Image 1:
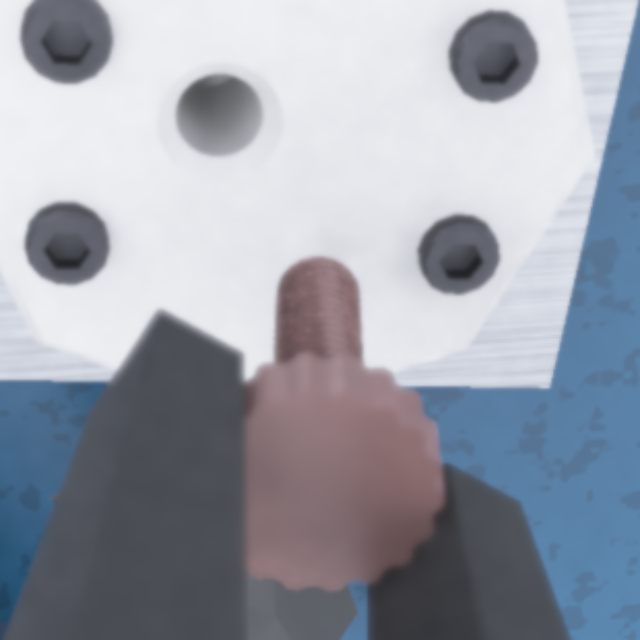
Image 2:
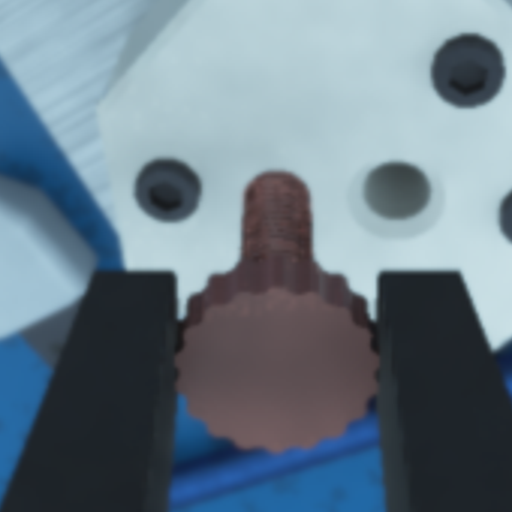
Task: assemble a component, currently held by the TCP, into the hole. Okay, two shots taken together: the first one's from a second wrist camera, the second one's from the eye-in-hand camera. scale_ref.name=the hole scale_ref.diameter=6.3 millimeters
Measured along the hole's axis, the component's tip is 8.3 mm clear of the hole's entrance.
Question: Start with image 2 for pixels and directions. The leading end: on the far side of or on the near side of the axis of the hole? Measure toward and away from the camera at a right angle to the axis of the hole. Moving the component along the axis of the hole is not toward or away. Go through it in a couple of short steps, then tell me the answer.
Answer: Image 2: leading end at (277, 199), hole at (396, 198)
Image 1: leading end at (317, 291), hole at (220, 123)
Let g be the gap along the axis, d the offset away from image 2's camera, and s the offset to the right in image 2
s ≈ -10.2 mm
In image 2 it looks 0.7 mm out along the axis: 0.53 g + 0.84 d + 0.07 s = 0.7
In image 1 it looks 12.3 mm out along the axis: 0.42 g - 0.64 d - 0.64 s = 12.3
Solving: g = 8.3 mm, d = -3.6 mm
=> Near side
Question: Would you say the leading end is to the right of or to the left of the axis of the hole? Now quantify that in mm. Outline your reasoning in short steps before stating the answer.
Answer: Leading end at (277, 199), hole at (396, 198)
Gap along the axis ≈ 8.3 mm
Pushed straight in, it lands at (287, 149)
Its miss has a component of 114.6 px left
Scale that way ≈ 11.21 px/mm
Offset = 114.6 / 11.21 = 10.2 mm
=> Left, 10.2 mm
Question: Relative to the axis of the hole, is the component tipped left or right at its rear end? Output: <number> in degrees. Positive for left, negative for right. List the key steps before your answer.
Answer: Leading end at (277, 199)
20 mm back along its center line: (277, 339)
If it were straight, that would be at (245, 347)
The difference has a component of 30.0 px right
At about 13.9 px/mm, that's 30.0 / 13.9 = 2.2 mm
Its rear end leans asin(2.2 / 20) = 6° that way, so its leading end points left
=> -6
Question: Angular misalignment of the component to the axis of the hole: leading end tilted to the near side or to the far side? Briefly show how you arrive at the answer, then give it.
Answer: If it were straight, the component would be seen about 33° from end-on
It's seen about 30° from end-on
Its rear end leans 33 - 30 = 3° to the near side, so its leading end points to the far side
=> Far side
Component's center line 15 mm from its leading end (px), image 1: (318, 409)
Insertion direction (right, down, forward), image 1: [-0.12, -0.63, 0.77]
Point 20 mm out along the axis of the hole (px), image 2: (385, 335)
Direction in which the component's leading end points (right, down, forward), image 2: [0.00, -0.61, 0.79]
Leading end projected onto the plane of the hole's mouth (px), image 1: (304, 235)
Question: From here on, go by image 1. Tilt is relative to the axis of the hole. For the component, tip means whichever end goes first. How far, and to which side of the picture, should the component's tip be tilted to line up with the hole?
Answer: 6° to the left
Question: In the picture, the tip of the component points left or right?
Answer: right
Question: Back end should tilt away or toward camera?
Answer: away
